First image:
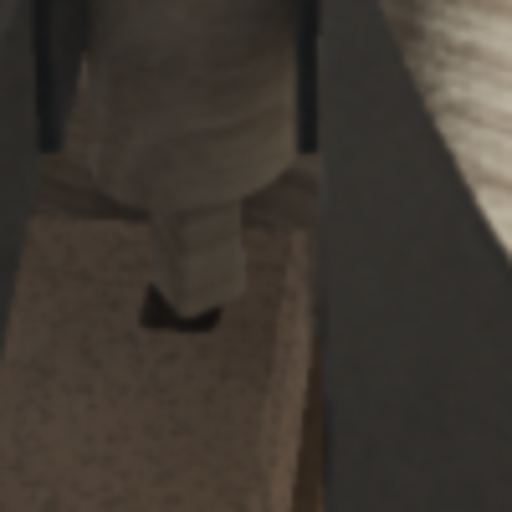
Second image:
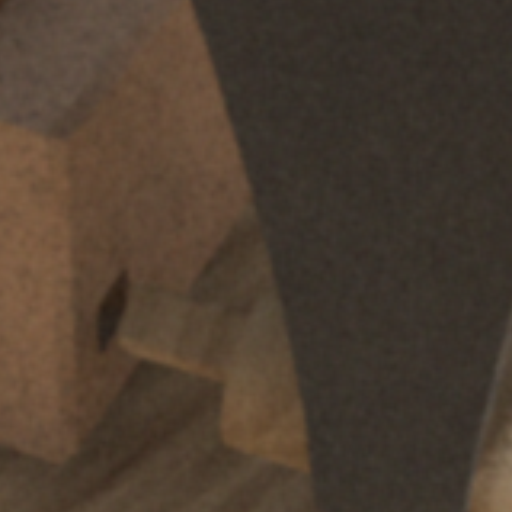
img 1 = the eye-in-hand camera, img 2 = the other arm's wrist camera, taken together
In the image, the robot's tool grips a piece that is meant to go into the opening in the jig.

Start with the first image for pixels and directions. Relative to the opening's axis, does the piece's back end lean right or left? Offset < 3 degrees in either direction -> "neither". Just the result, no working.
neither

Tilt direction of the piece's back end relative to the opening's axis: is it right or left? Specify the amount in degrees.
1 degree right

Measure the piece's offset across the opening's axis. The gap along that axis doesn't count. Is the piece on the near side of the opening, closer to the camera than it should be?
Yes

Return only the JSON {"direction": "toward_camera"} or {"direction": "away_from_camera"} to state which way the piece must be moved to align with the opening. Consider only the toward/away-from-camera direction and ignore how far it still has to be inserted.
{"direction": "away_from_camera"}

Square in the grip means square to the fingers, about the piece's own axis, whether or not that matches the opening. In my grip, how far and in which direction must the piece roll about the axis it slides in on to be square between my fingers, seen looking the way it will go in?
31° clockwise
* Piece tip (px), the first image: (197,288)
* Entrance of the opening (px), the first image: (182,304)
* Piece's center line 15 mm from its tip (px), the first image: (194,145)
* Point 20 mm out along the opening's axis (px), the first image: (176,115)
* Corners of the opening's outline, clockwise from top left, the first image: (151,278), (225,282), (215,332), (137,328)
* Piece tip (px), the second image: (133,316)
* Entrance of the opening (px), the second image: (113,310)
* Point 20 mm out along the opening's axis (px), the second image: (289,364)
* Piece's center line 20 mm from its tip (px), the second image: (311,371)
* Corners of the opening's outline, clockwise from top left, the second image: (127,264), (128,316), (99,357), (98,305)
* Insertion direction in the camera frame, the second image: [-0.89, -0.29, 0.35]
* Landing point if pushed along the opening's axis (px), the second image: (106,308)
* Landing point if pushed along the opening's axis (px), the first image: (198,317)

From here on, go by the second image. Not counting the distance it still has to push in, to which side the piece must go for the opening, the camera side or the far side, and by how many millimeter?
To the far side, 2.5 mm.

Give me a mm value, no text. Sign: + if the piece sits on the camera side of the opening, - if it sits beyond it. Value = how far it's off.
2.5
